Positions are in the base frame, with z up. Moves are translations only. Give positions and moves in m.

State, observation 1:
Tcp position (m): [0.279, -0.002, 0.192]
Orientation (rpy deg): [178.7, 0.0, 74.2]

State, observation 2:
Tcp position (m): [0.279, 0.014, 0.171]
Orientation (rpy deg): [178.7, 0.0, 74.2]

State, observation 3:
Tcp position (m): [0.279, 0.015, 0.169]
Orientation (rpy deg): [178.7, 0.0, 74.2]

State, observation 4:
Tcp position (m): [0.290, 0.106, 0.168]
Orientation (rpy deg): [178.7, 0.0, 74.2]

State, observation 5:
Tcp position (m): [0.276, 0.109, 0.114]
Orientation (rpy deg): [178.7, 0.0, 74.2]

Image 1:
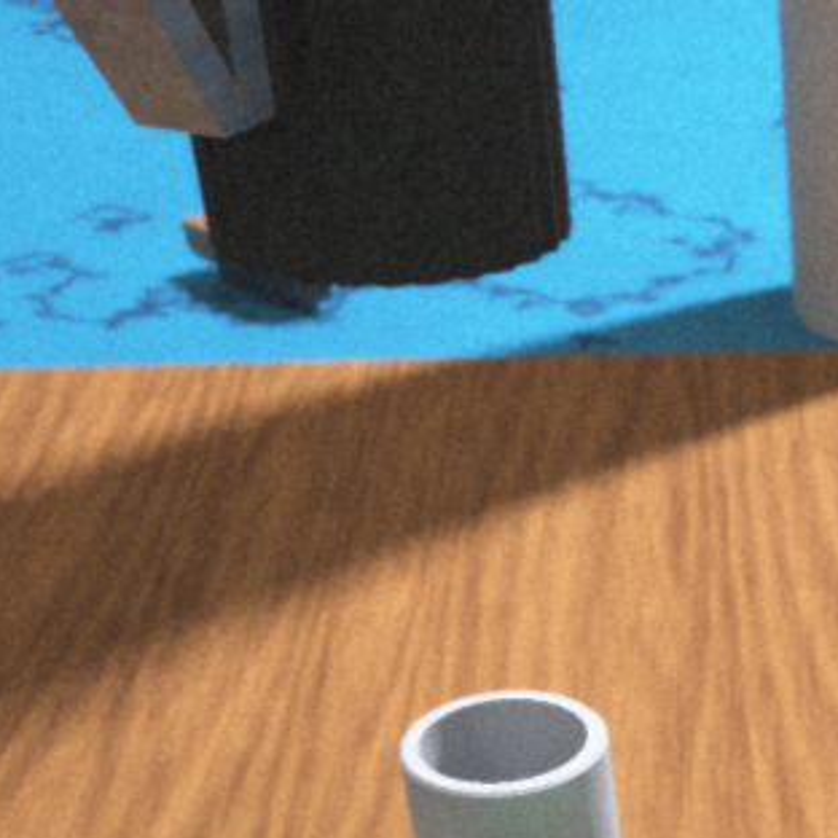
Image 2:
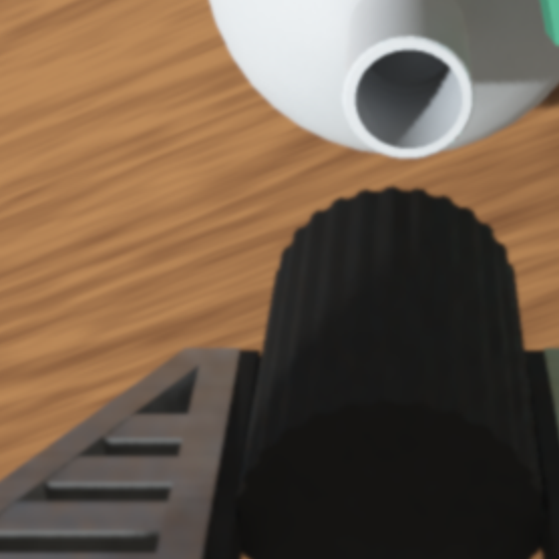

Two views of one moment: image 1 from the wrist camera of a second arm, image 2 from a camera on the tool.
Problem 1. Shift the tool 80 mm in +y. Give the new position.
[0.276, 0.189, 0.114]
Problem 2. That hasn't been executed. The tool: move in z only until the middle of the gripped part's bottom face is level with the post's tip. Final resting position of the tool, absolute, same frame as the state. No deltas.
[0.276, 0.109, 0.081]
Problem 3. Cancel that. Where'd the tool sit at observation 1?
[0.279, -0.002, 0.192]
